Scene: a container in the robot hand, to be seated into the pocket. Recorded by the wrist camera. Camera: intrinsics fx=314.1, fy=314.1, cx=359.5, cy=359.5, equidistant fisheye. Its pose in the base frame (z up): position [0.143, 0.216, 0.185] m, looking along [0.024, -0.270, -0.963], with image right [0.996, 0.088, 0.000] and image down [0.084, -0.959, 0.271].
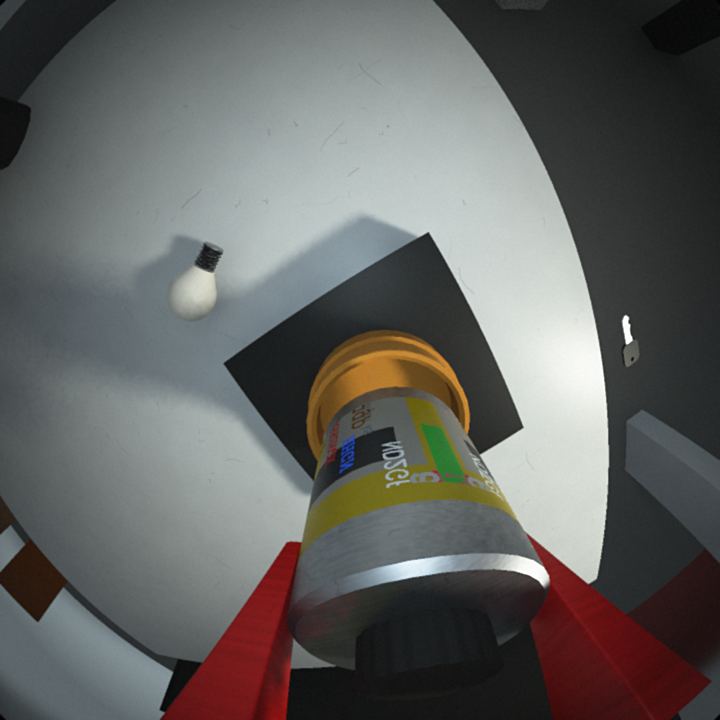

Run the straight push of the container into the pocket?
Yes. It's lined up and straight, so slide it straight in.

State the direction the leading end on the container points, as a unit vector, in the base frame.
[0.00, 0.00, -1.00]

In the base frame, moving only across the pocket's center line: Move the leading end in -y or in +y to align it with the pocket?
+y

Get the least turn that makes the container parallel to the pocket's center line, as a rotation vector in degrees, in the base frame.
[0, 0, 0]

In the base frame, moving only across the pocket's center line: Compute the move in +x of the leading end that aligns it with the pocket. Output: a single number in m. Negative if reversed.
-0.0006
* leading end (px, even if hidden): (393, 450)
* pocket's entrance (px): (389, 431)
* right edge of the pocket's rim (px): (460, 416)
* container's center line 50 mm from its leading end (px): (408, 540)
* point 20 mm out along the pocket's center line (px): (394, 455)
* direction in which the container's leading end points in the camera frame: [0.00, -0.27, 0.96]
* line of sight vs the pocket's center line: 29.2°
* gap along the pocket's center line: 0.0130 m
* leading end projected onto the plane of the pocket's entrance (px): (390, 435)
